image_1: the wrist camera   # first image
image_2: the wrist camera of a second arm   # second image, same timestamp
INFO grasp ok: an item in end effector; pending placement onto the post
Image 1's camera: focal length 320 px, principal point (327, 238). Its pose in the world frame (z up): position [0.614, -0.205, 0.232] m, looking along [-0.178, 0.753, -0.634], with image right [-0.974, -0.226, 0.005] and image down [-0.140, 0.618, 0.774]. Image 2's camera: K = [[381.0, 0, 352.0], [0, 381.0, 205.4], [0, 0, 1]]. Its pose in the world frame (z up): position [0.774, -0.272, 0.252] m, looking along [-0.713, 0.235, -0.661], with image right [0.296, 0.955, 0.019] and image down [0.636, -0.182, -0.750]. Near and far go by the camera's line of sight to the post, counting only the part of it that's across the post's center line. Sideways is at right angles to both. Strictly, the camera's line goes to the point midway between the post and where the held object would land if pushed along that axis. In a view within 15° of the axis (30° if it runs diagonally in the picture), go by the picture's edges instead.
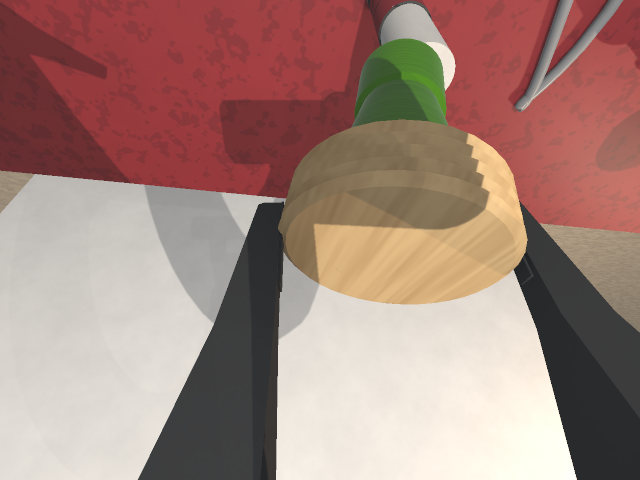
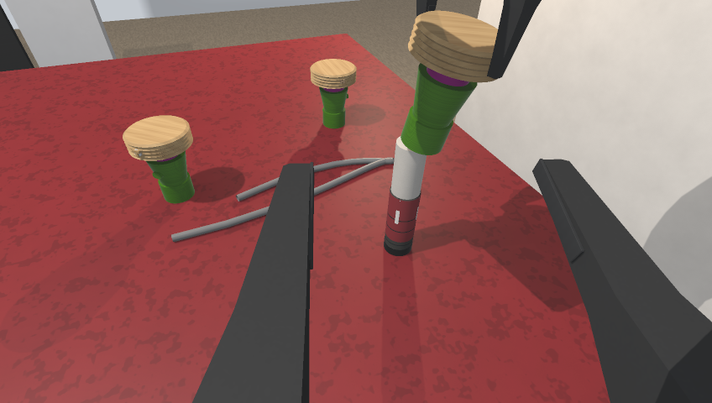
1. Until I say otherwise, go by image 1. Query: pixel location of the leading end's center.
(400, 81)

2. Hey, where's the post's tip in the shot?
(423, 75)

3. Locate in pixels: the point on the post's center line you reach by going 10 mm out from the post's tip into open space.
(429, 88)

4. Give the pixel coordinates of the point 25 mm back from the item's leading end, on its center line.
(398, 125)

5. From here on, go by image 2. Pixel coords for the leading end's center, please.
(421, 141)

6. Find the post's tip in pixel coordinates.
(412, 142)

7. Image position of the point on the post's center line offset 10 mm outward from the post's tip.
(414, 130)

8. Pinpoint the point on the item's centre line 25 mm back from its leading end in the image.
(433, 110)

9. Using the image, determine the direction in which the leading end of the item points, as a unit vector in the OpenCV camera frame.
[-0.19, 0.68, 0.71]

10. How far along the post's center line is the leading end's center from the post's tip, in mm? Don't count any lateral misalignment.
6.2 mm

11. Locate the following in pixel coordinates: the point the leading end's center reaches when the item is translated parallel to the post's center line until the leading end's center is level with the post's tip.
(420, 149)

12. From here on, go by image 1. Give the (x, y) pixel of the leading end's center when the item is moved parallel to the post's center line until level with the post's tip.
(398, 73)

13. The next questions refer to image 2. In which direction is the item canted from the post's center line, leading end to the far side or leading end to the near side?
far side

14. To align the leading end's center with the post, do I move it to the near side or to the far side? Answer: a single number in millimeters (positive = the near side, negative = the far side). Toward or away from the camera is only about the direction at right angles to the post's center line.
-7.7

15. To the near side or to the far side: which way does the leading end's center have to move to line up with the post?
far side

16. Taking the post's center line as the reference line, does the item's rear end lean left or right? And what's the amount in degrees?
11° right

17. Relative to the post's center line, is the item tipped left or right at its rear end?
right

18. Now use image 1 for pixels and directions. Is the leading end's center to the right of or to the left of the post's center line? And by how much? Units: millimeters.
8.1 mm left

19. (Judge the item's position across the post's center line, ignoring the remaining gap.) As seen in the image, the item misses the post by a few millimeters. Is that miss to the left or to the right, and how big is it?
To the left, 8.1 mm
